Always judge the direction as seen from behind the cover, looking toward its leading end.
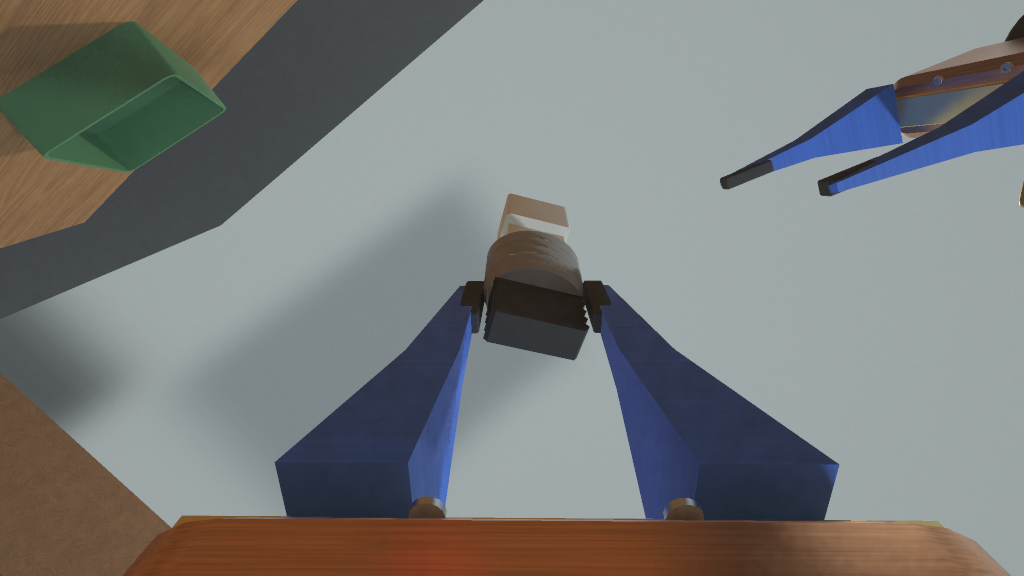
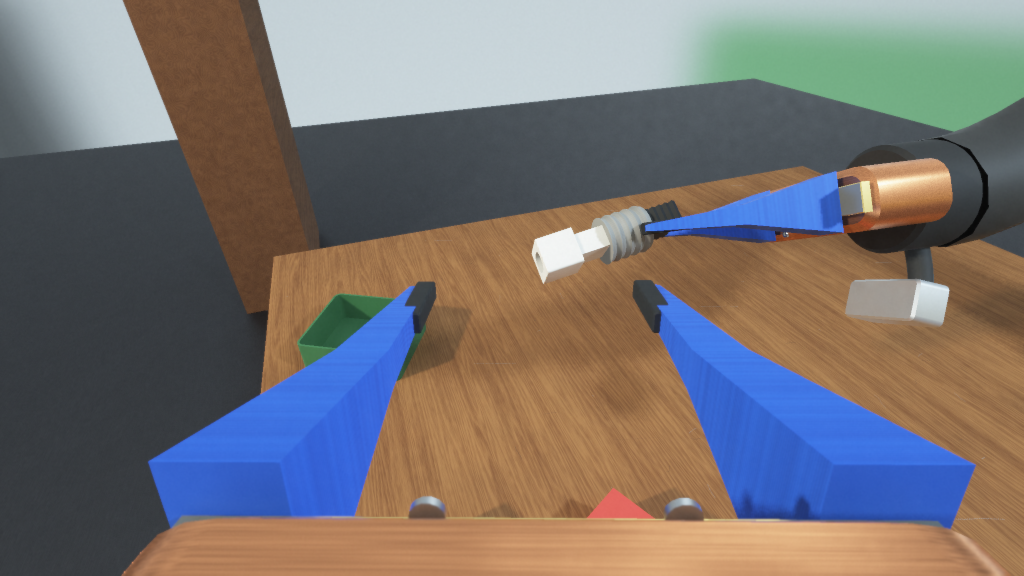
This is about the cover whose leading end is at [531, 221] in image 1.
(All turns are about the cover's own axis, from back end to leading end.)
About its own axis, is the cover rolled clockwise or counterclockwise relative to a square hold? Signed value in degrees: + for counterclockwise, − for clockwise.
-15
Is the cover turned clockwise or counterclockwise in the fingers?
clockwise
